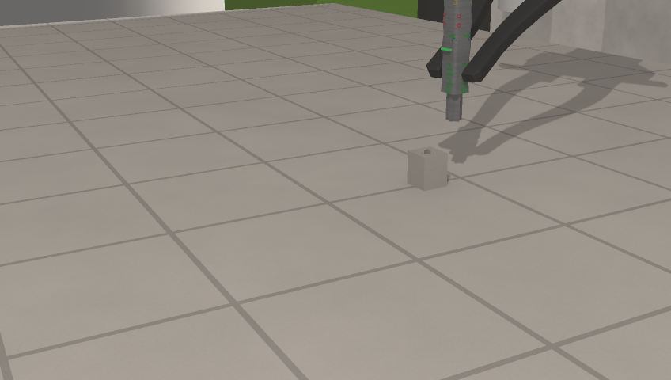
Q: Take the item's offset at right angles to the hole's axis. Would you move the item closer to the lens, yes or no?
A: Yes

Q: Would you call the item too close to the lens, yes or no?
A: No

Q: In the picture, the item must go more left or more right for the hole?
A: More left

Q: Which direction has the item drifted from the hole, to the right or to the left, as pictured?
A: It has drifted to the right.
